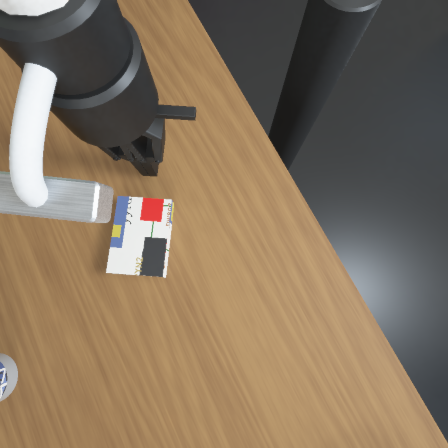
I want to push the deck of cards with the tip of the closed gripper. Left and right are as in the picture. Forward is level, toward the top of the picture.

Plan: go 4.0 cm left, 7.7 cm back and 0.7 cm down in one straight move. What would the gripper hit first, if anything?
The deck of cards
